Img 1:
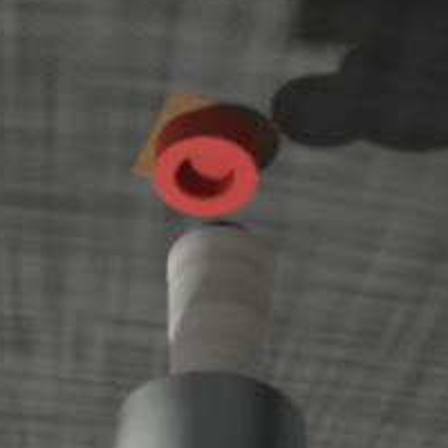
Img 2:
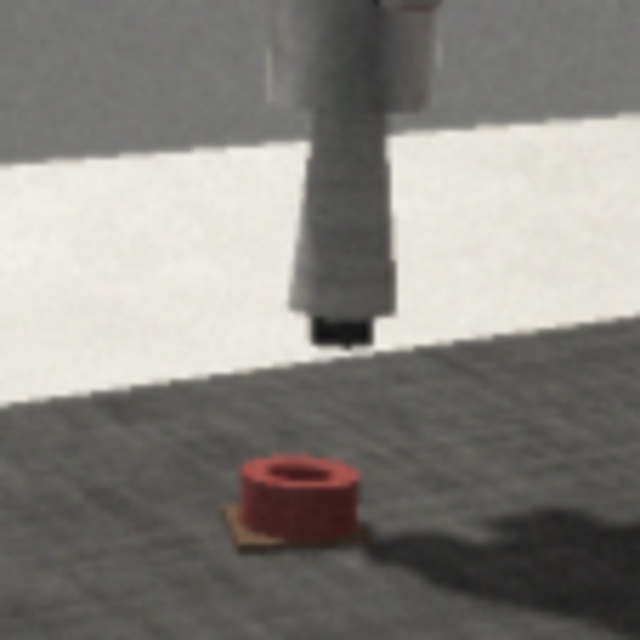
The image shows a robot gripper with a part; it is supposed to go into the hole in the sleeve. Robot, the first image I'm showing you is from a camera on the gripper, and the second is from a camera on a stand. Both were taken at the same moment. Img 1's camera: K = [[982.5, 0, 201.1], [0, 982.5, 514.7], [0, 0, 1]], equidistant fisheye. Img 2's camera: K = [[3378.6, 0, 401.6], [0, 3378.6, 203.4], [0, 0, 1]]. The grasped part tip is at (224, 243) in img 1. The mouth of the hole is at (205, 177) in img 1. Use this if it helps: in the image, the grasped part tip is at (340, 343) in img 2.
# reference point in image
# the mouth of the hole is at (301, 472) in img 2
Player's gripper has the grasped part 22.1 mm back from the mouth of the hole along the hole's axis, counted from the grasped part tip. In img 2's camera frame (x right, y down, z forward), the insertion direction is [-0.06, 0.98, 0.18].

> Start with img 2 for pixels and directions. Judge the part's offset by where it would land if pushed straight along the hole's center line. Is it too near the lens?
Yes
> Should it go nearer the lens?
No
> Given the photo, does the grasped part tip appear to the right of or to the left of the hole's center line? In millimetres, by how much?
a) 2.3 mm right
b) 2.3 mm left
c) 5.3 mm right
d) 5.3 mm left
c
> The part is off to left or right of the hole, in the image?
Right
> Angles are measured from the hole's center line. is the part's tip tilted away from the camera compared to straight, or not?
no
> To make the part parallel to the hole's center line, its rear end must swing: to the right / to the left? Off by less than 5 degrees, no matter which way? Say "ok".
ok
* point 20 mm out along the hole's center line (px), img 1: (203, 251)
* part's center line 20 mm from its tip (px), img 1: (218, 330)
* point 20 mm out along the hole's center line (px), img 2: (307, 353)
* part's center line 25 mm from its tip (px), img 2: (347, 191)
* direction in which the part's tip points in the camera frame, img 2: [-0.04, 0.99, 0.14]
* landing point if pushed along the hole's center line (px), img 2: (333, 475)
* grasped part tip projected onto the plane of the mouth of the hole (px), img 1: (225, 161)
